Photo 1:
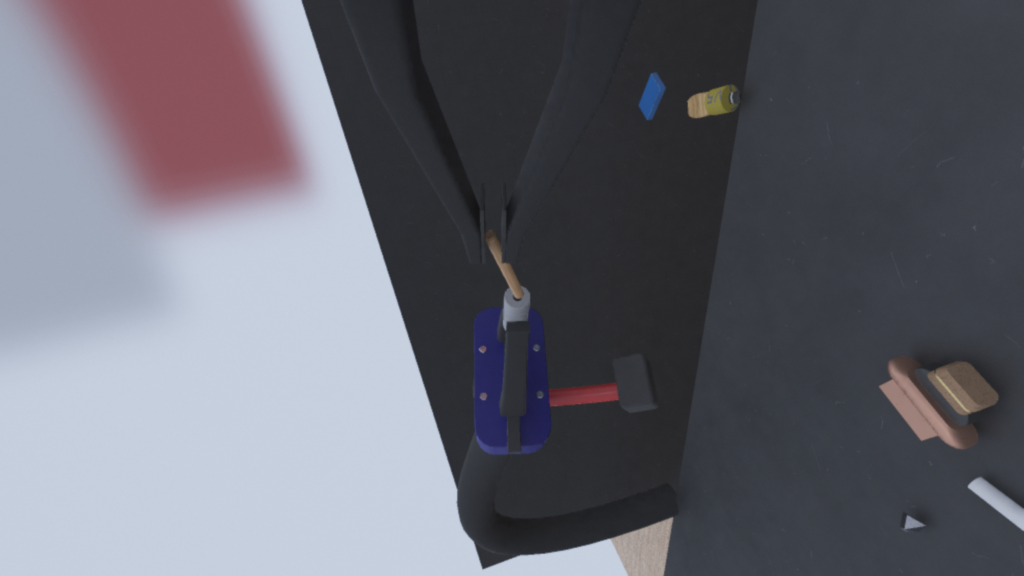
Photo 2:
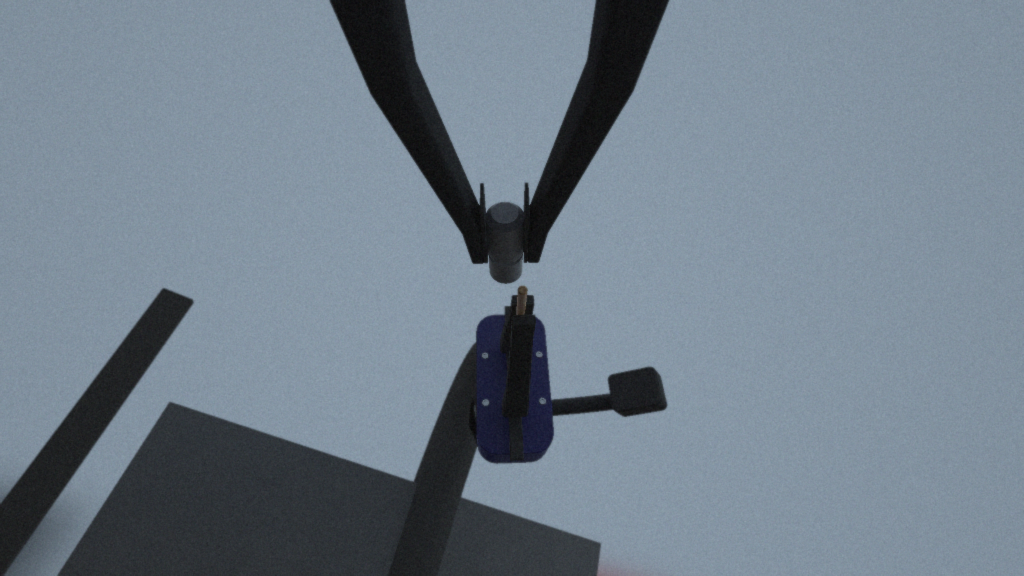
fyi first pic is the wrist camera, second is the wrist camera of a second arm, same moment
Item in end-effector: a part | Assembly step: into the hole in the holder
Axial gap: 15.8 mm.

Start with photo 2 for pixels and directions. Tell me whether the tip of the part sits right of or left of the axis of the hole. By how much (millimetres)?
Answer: 6.9 mm right

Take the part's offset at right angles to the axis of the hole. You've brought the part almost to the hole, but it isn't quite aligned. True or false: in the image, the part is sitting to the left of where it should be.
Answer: False

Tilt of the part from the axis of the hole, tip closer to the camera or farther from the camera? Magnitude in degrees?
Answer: 15° closer

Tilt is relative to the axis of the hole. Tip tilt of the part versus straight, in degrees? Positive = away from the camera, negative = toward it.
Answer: -15°

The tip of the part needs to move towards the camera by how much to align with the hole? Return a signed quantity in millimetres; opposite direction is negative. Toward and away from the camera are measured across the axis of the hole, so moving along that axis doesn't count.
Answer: 0.5

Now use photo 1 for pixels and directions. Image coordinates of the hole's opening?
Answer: [517, 296]

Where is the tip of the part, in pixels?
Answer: [519, 294]

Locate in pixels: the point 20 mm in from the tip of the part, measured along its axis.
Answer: [508, 273]

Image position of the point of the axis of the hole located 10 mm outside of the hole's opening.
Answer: [518, 287]

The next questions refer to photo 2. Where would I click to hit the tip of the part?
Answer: [522, 289]

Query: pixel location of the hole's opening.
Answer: [505, 270]

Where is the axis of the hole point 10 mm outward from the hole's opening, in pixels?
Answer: [506, 283]

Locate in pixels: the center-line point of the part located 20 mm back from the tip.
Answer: [521, 301]

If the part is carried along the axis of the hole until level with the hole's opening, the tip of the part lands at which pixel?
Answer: [523, 269]

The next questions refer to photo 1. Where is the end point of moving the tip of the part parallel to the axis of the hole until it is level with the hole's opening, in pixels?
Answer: [517, 309]

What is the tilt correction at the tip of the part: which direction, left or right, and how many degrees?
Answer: Left, 15°
